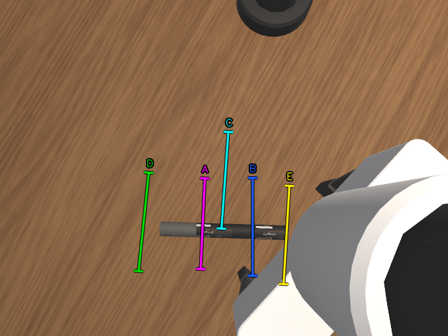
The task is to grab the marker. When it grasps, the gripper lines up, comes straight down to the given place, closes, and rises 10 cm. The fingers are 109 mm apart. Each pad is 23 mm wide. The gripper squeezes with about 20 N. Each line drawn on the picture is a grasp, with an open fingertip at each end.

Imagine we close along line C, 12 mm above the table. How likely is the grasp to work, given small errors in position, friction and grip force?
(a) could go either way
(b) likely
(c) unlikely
c
